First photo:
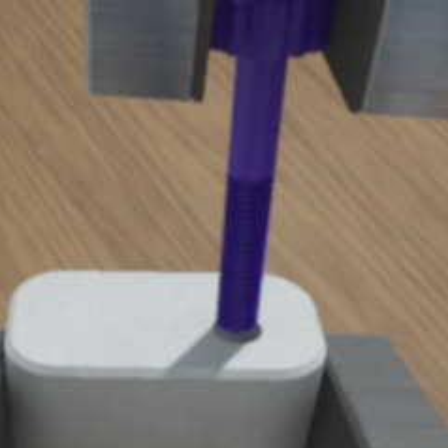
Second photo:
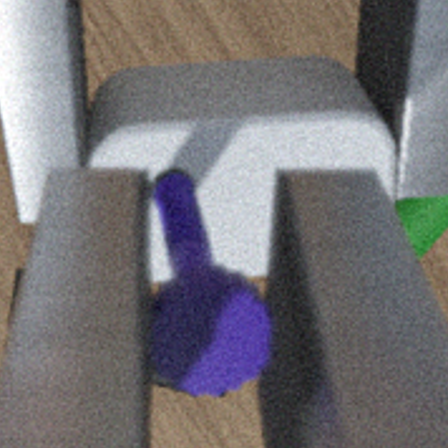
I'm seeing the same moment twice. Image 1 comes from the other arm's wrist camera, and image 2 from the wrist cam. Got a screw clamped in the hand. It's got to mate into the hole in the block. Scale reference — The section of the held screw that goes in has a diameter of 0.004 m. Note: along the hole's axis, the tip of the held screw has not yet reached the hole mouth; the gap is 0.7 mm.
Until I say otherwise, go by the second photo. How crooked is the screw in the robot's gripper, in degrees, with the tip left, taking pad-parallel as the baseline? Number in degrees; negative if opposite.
4
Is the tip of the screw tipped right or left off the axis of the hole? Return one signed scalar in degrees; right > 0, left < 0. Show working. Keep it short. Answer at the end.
Tip at [175, 192]
20 mm back along its center line: [198, 288]
If it were straight, that would be at [189, 287]
The difference has a component of 8.8 px right
At about 12.33 px/mm, that's 8.8 / 12.33 = 0.7 mm
Its tail end leans asin(0.7 / 20) = 2° that way, so its tip points left
So: -2
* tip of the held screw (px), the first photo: [236, 322]
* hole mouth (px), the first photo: [237, 328]
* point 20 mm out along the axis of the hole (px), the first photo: [267, 116]
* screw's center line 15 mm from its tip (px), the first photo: [251, 168]
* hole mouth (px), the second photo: [172, 190]
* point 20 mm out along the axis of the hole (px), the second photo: [186, 283]
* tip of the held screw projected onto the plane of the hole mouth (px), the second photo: [174, 189]
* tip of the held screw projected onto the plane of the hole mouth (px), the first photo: [235, 328]
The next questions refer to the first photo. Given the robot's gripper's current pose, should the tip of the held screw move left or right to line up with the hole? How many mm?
0.2 mm right
